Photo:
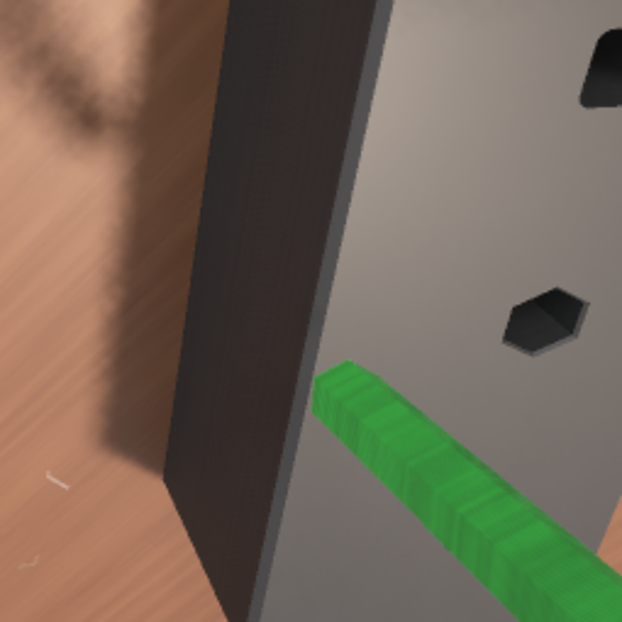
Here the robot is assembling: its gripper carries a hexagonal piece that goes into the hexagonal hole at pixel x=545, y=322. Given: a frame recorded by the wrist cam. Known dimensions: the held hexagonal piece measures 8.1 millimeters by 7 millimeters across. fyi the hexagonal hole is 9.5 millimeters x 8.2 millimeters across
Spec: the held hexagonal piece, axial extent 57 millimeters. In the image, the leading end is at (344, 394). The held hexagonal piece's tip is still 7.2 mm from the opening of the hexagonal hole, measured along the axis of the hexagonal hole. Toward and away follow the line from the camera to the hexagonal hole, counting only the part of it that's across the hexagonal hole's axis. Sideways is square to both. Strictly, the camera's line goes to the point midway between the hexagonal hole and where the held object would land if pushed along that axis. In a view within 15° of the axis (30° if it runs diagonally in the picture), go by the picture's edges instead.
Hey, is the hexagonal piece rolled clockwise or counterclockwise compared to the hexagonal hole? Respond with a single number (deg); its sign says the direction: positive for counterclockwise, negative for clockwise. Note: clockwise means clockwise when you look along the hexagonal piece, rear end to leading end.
-2.3
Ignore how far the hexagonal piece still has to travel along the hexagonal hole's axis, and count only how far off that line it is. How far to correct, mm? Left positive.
-21.0 mm
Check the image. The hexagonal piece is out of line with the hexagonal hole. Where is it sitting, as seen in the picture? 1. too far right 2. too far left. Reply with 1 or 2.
2
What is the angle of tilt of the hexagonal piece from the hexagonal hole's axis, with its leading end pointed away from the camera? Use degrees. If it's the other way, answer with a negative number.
10.6
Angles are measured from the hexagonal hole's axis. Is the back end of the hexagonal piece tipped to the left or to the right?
right
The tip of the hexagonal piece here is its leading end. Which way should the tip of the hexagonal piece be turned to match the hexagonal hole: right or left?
Right
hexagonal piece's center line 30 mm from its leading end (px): (584, 611)
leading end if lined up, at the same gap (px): (597, 368)
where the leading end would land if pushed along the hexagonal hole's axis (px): (308, 346)
